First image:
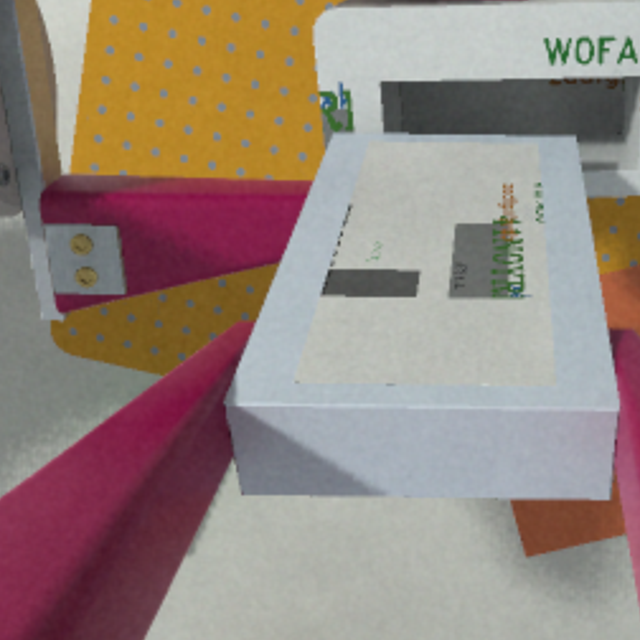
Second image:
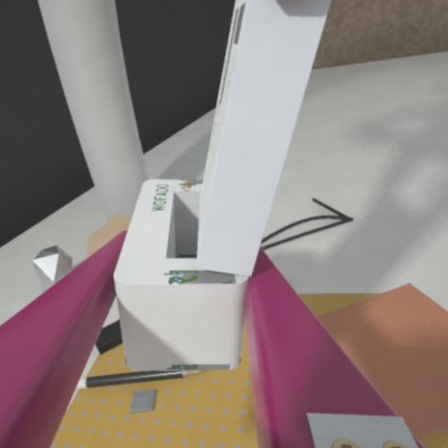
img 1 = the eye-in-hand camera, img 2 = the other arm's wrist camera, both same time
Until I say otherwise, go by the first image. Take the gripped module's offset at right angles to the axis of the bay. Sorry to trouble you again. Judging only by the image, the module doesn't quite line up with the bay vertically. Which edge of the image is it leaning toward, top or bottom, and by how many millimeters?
Bottom, 9.5 mm
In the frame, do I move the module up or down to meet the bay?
up
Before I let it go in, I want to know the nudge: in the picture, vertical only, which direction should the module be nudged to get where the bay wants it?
Up
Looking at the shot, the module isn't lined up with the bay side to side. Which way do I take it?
Right
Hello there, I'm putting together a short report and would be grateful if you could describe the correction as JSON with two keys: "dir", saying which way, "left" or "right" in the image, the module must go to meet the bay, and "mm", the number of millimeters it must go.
{"dir": "right", "mm": 12.8}
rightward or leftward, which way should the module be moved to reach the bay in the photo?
rightward
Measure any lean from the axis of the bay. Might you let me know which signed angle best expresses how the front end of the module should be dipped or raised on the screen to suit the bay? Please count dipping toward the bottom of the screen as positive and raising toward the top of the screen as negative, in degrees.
+9°
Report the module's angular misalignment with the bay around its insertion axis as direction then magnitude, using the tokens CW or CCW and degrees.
CW 2
